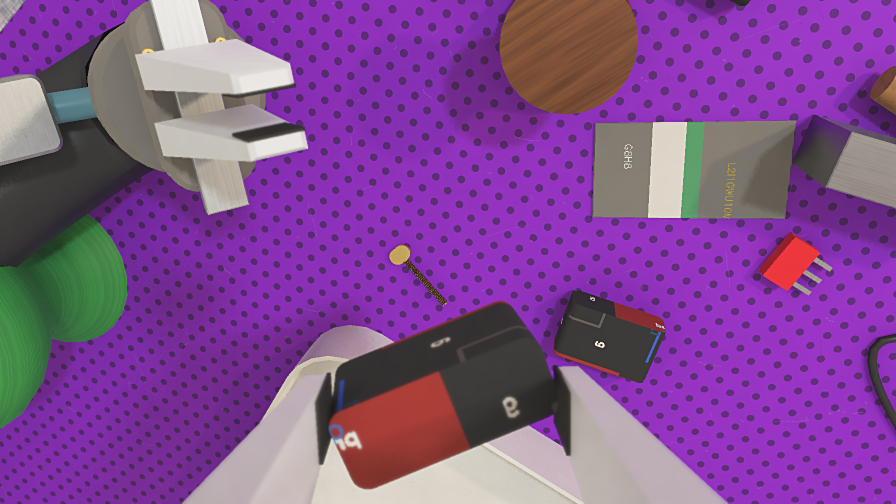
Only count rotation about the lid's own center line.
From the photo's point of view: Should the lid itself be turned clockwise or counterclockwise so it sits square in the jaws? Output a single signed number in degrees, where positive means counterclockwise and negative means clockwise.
-19
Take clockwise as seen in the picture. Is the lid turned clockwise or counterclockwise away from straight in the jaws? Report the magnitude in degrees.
19° counterclockwise
